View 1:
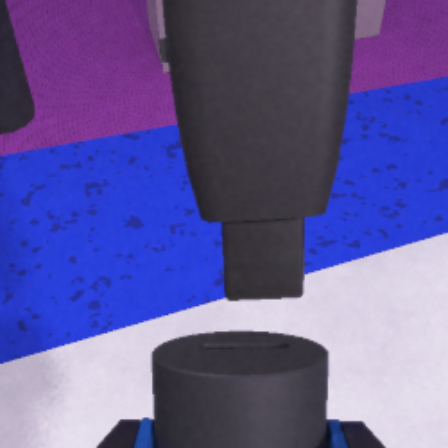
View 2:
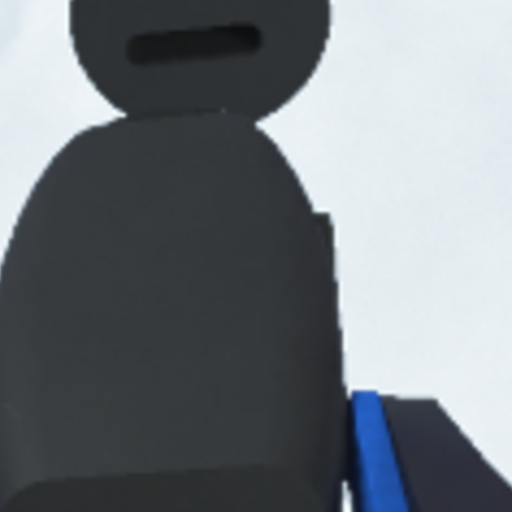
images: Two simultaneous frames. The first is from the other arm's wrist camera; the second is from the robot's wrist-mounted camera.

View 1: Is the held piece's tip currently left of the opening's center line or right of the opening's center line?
Right

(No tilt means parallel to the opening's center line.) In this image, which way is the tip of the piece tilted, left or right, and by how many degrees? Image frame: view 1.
Right, 2 degrees

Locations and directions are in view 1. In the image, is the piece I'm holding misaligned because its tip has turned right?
Yes

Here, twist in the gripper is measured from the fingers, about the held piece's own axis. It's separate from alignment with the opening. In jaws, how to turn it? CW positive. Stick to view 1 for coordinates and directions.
+6°

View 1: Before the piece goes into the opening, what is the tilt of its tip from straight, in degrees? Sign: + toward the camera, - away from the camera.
-9°

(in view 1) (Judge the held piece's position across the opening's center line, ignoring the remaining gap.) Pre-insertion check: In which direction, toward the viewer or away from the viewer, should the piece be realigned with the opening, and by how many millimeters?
Toward the viewer, 6.3 mm

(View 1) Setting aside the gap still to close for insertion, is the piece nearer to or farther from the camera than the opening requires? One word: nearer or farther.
farther

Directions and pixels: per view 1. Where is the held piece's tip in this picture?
[264, 297]

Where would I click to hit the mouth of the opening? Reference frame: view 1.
[243, 345]

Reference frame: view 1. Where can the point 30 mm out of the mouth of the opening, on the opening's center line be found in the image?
[243, 184]

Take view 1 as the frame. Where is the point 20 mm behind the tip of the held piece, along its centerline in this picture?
[262, 194]

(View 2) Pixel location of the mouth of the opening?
[193, 45]

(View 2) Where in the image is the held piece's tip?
[165, 122]

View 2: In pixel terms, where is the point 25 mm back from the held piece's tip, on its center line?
[165, 197]

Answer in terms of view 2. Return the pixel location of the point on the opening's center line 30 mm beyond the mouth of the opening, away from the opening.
[192, 162]

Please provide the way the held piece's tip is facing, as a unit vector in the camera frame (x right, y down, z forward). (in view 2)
[0.09, -0.39, 0.92]

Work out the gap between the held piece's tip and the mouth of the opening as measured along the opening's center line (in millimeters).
8.3

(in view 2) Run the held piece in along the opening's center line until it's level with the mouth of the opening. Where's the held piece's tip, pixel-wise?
[167, 92]

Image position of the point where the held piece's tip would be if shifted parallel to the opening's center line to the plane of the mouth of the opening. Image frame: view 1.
[263, 338]

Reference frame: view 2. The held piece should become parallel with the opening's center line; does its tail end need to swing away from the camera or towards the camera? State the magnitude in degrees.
9° away

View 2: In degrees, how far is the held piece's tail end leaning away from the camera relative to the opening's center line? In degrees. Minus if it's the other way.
-9
